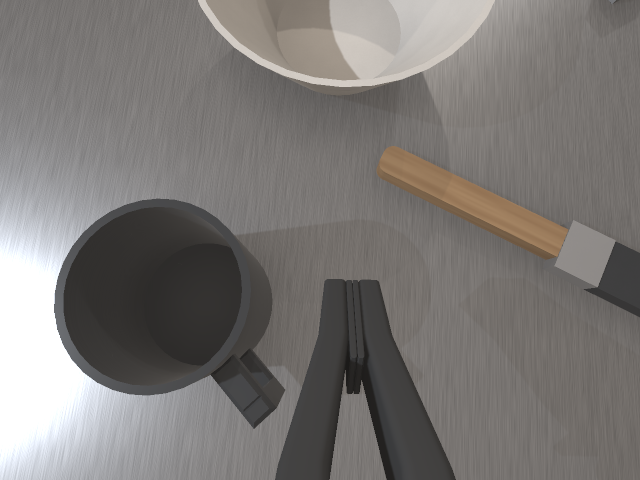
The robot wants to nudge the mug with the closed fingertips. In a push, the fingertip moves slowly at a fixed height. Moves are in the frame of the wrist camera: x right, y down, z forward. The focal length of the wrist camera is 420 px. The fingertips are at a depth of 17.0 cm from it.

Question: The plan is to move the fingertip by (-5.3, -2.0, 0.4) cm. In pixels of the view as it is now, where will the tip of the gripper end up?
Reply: (220, 249)

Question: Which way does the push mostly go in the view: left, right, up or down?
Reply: left

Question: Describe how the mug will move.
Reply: It slides, and turns counterclockwise by about 15° (seen from above).
